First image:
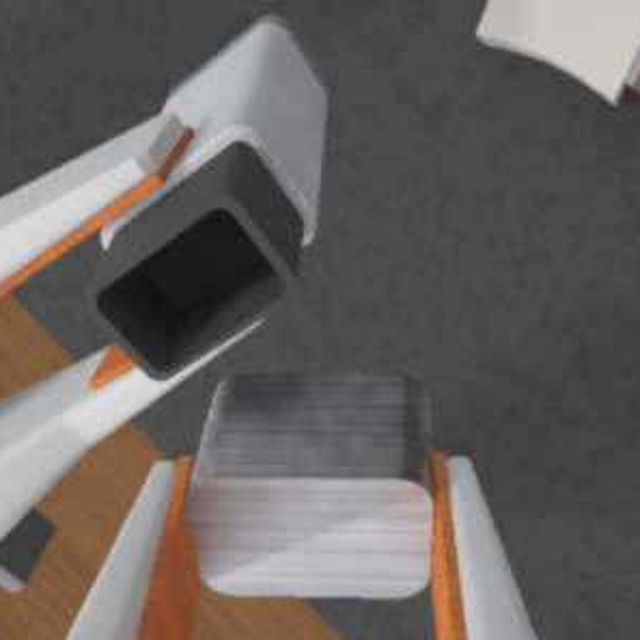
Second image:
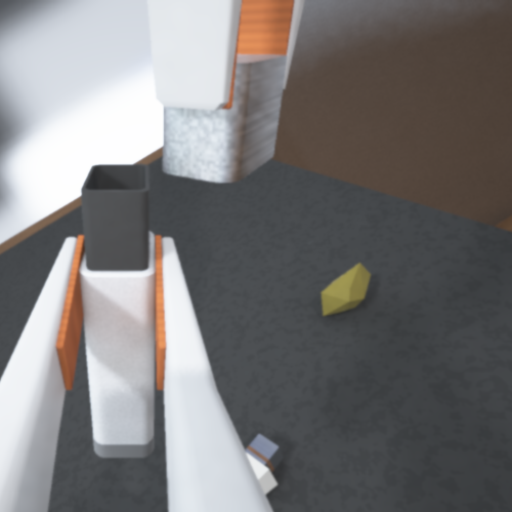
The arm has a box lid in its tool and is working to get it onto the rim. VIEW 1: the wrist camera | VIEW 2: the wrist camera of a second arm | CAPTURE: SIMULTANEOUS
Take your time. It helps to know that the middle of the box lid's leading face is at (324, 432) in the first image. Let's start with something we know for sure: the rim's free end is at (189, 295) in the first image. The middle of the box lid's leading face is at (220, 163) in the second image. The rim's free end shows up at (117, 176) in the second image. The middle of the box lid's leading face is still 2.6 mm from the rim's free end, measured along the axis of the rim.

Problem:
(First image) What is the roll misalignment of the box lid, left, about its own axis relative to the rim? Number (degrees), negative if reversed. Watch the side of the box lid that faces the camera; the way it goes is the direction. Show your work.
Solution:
Across its leading end, its midline runs from (220, 431) to (428, 433)
Matched to the rim, that would run from (243, 476) to (413, 383)
So it's rolled about 33° right
=> -33
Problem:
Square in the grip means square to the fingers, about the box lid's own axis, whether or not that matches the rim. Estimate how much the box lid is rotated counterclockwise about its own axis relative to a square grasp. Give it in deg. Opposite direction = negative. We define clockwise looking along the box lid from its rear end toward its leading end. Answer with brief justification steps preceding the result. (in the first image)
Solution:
Across its leading end, its midline runs from (220, 431) to (428, 433)
Square in the fingers, that would run from (220, 431) to (428, 433)
So it's rolled about 0°
=> 0
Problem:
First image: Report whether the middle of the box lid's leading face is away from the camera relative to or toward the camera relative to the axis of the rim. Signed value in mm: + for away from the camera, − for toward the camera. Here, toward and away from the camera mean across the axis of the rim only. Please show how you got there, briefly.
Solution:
The first image: leading end at (324, 432), rim at (189, 295)
The second image: leading end at (220, 163), rim at (117, 176)
Let g be the gap along the axis, d the offset away from the first image's camera, and s the offset to the right in the first image
s ≈ 21.8 mm
In the first image it looks 11.8 mm out along the axis: 0.47 g + 0.87 d - 0.16 s = 11.8
In the second image it looks 2.9 mm out along the axis: 0.97 g - 0.2 d + 0.17 s = 2.9
Solving: g = 2.5 mm, d = 16.2 mm
=> 16.2
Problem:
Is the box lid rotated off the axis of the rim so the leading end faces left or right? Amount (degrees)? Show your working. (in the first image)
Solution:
Leading end at (324, 432)
20 mm back along its center line: (314, 518)
If it were straight, that would be at (320, 517)
The difference has a component of 5.8 px left
At about 7.42 px/mm, that's 5.8 / 7.42 = 0.8 mm
Its rear end leans asin(0.8 / 20) = 2° that way, so its leading end points right
=> right, 2°
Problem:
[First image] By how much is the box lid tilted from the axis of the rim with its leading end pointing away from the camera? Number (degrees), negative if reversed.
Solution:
-1
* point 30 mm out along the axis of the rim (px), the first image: (152, 419)
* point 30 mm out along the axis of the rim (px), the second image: (113, 43)
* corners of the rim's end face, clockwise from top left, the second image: (92, 163), (148, 163), (149, 192), (78, 192)
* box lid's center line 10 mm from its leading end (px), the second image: (223, 123)
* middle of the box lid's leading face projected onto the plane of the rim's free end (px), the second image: (219, 172)
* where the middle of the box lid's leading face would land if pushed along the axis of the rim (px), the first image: (324, 422)
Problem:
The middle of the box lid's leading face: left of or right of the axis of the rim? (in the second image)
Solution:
right
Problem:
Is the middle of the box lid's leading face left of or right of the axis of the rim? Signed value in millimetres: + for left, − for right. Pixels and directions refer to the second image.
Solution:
-26.7
